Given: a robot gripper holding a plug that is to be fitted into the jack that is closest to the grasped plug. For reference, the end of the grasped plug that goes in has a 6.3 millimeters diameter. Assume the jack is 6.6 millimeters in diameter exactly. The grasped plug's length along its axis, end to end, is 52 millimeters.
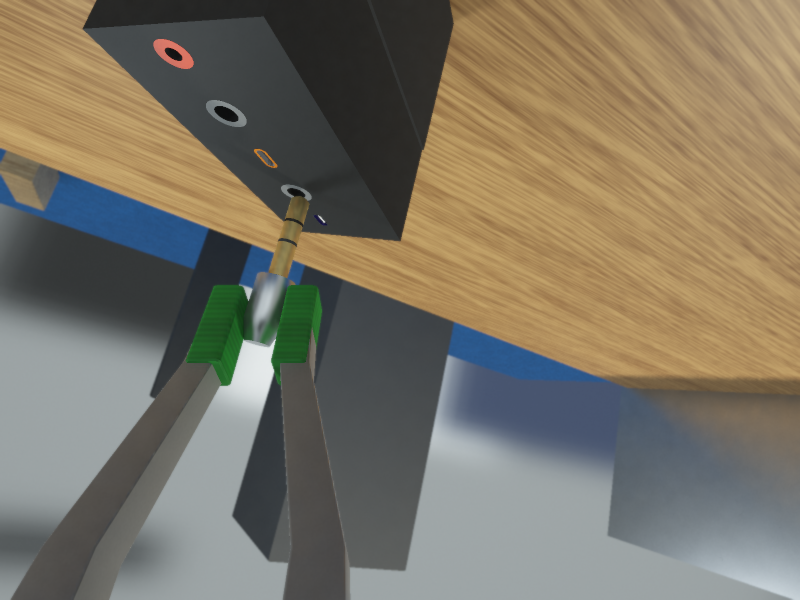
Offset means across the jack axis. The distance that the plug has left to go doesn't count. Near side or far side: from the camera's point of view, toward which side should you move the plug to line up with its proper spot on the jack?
Far side
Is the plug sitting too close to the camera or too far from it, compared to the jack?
Too close
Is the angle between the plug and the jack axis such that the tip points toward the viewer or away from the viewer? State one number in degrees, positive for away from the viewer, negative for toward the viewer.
1.2
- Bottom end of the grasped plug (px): [301, 199]
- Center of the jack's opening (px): [296, 192]
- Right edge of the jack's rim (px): [305, 196]
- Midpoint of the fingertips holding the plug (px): [269, 298]
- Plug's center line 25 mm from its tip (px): [280, 265]
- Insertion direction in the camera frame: [0.22, -0.94, 0.26]
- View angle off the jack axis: 66.0 degrees
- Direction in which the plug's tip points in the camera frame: [0.21, -0.94, 0.28]
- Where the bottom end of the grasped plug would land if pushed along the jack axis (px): [303, 190]
